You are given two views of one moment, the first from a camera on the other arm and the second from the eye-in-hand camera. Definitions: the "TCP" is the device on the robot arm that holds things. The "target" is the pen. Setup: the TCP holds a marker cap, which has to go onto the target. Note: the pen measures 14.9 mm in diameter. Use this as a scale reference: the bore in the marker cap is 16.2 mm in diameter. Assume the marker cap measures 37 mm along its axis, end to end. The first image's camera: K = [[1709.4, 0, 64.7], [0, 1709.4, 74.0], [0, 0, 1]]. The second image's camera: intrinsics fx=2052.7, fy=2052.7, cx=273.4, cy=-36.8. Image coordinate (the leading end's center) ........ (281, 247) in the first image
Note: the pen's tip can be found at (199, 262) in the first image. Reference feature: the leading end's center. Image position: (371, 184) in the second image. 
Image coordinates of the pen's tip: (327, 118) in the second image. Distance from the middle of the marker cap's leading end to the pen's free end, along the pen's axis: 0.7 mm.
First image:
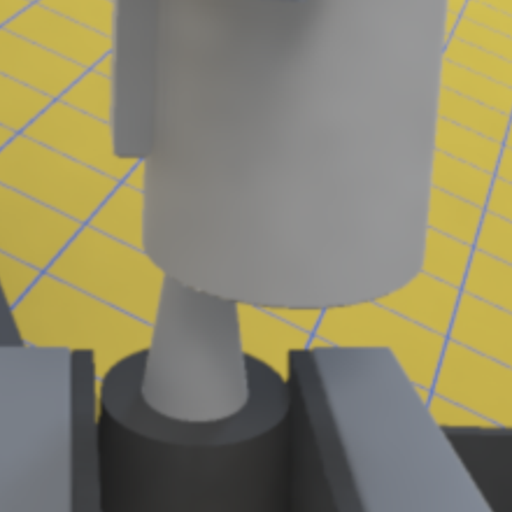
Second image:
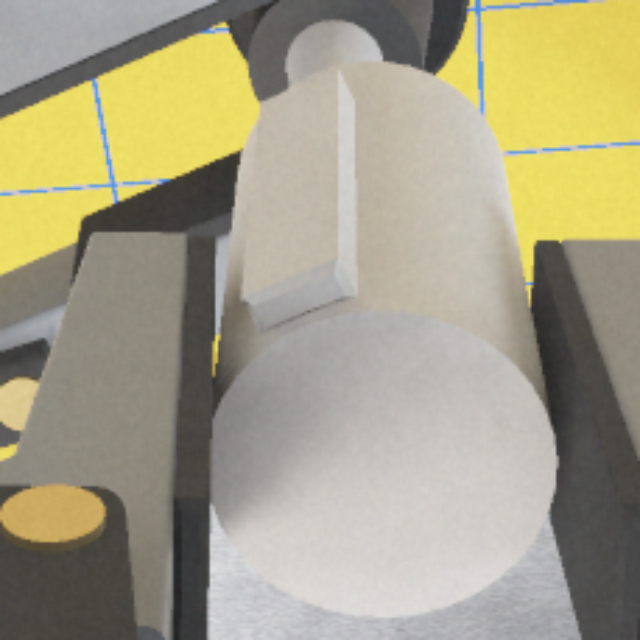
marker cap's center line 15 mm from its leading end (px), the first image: (294, 39)
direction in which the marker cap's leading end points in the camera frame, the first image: [-0.01, 0.95, 0.33]
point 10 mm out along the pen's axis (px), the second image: (318, 176)
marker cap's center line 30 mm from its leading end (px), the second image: (378, 399)
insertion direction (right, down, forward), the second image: [0.08, -0.32, 0.94]
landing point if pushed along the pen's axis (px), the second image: (371, 180)
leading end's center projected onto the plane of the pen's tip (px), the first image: (281, 256)
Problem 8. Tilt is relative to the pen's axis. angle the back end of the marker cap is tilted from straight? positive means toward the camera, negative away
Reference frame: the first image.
-3°
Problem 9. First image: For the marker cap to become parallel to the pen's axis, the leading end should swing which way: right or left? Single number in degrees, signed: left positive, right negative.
-1
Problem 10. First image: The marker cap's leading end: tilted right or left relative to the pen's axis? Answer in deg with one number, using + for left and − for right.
1
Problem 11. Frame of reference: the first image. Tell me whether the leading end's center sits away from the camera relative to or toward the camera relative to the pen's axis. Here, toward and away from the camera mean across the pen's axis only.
away
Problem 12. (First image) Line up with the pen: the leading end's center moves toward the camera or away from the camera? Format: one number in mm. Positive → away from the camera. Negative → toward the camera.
-1.6
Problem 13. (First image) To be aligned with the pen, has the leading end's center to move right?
no
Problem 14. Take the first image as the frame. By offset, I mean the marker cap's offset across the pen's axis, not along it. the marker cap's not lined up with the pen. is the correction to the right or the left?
to the left
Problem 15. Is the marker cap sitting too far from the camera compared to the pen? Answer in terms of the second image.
Yes
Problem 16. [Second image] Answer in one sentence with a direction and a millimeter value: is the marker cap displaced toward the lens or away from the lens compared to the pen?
It is displaced 4.5 mm away from the lens.
